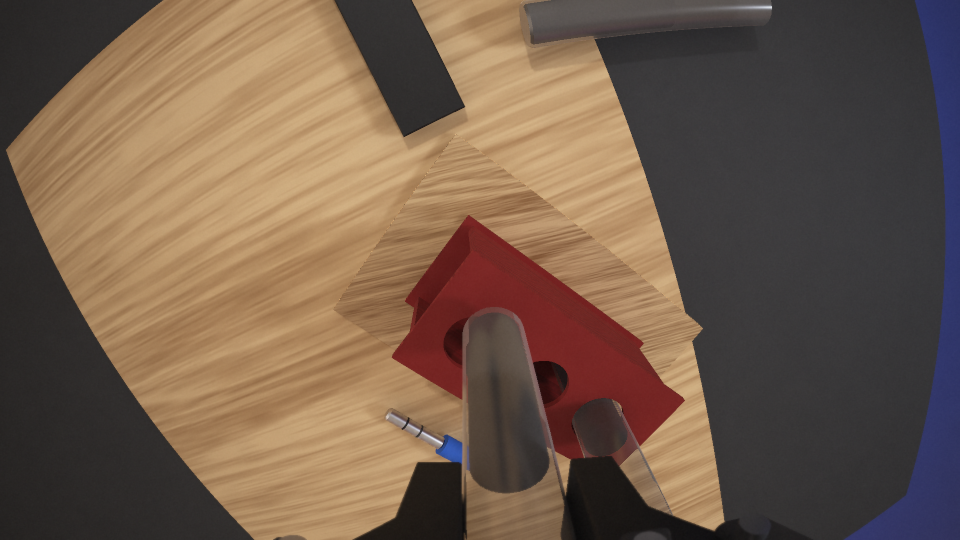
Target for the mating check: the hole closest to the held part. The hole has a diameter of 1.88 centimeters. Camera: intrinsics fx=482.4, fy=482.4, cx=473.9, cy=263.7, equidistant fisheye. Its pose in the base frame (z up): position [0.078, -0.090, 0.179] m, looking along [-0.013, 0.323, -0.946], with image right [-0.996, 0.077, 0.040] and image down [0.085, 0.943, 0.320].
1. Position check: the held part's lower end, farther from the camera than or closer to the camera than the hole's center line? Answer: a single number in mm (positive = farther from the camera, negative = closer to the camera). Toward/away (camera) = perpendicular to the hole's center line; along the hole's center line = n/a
-6.7
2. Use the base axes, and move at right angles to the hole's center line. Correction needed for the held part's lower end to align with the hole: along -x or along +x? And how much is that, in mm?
+x, 5.6 mm
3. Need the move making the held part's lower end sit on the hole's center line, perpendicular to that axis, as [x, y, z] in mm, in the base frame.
[5.6, 6.9, 0.0]
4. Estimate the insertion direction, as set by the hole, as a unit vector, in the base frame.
[0.00, 0.00, -1.00]
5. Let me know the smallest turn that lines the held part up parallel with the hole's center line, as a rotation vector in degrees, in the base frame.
[0, -1, 0]
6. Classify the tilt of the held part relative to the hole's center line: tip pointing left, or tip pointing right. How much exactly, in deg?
right, 1°
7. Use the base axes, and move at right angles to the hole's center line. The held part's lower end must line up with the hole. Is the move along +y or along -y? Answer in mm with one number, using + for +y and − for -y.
6.9
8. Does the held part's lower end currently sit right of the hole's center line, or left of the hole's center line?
right
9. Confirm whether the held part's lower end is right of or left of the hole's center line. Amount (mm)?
right, 5.9 mm
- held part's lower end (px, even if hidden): [493, 333]
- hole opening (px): [474, 344]
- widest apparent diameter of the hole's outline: 62 px
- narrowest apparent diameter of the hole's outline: 54 px
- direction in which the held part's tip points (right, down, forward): [-0.02, -0.32, 0.95]
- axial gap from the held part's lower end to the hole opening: 7.4 mm
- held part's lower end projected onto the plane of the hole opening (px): [491, 322]
